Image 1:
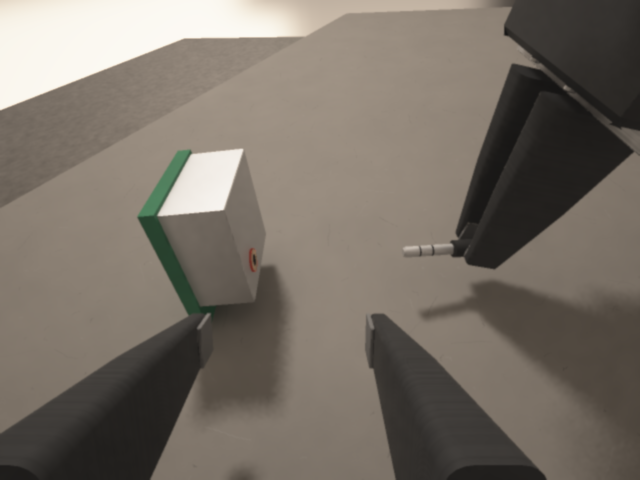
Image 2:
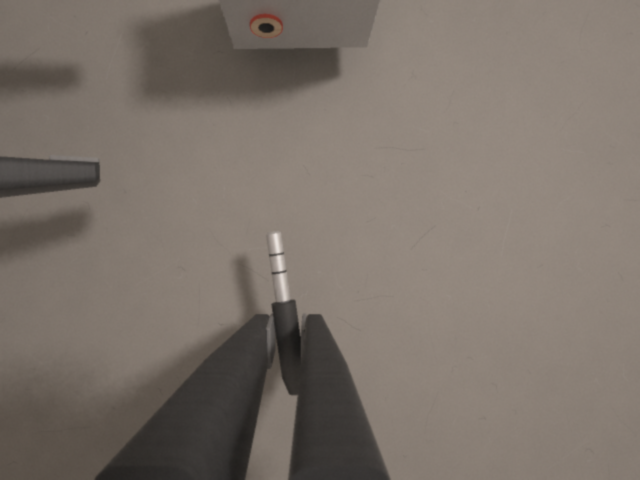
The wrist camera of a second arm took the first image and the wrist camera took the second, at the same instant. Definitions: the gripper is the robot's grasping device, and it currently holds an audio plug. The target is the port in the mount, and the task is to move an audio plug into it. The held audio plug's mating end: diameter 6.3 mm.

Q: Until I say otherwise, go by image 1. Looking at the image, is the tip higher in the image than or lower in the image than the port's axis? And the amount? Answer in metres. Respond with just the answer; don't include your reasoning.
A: Lower, 0.0031 m
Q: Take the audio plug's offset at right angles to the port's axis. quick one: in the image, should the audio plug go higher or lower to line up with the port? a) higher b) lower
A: a
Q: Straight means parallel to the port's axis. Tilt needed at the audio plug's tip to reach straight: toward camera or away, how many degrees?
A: Away, 9.0°
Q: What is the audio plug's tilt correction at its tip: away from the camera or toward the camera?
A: The tip needs 9.0° away from the camera.
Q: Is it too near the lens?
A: No
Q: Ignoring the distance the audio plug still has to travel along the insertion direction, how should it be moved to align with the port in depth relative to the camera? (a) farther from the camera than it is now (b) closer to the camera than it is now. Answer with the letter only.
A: b
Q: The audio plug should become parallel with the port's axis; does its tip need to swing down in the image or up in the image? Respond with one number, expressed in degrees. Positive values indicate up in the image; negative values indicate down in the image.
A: -1.0
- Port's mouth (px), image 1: (254, 259)
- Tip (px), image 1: (403, 252)
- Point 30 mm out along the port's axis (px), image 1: (304, 255)
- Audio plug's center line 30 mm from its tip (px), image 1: (452, 248)
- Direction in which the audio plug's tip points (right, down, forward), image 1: [-0.99, 0.06, -0.09]
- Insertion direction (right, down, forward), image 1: [-0.99, 0.09, 0.07]
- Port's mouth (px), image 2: (266, 28)
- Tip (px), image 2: (273, 231)
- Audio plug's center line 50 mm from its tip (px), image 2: (290, 348)
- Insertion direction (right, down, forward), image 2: [-0.04, -1.00, 0.08]
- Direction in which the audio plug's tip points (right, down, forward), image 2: [-0.14, -0.99, -0.04]
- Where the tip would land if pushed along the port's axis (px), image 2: (267, 33)
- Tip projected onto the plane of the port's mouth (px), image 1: (255, 265)
